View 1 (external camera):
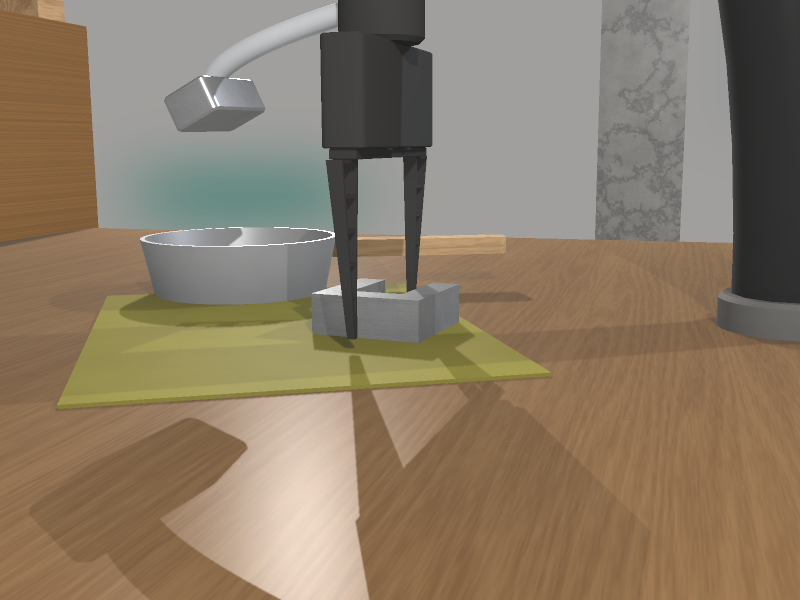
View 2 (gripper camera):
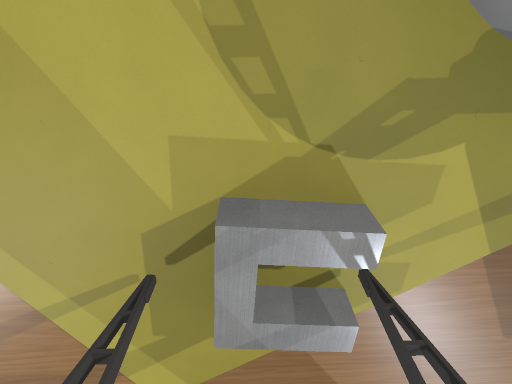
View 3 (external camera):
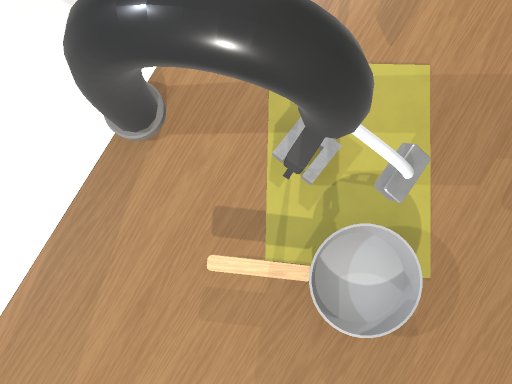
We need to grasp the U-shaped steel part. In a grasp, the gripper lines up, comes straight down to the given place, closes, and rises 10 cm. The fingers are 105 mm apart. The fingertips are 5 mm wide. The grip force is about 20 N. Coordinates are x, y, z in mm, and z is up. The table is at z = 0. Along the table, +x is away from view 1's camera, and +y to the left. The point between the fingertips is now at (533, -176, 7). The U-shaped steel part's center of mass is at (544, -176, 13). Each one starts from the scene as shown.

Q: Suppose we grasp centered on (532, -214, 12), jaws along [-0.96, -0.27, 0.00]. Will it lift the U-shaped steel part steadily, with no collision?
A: No

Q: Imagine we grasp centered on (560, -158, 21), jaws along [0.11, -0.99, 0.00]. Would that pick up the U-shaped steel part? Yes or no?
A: No

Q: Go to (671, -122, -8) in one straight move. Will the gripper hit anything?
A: Yes

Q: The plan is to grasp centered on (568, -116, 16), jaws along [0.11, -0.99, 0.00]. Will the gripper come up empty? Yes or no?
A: Yes

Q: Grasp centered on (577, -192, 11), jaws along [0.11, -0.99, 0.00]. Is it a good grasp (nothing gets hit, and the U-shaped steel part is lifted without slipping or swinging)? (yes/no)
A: no

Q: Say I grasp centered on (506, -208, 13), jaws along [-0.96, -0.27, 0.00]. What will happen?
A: It swings in the fingers, since they grip too far from its center of mass.

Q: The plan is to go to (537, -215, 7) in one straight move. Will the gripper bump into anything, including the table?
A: No

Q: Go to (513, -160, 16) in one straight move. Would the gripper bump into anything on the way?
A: No

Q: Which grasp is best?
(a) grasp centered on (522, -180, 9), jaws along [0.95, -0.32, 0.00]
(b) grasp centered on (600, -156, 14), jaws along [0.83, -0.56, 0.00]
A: (a)

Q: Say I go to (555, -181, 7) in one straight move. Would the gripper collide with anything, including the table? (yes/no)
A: no
